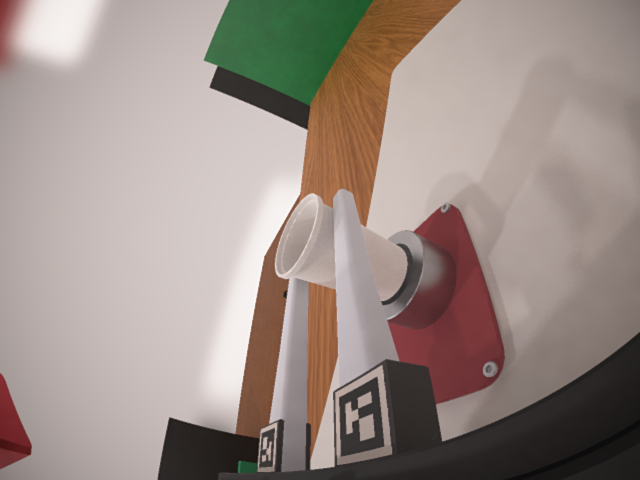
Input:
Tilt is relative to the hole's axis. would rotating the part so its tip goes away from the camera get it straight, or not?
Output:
no
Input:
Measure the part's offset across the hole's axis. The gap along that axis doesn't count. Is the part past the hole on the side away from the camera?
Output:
No
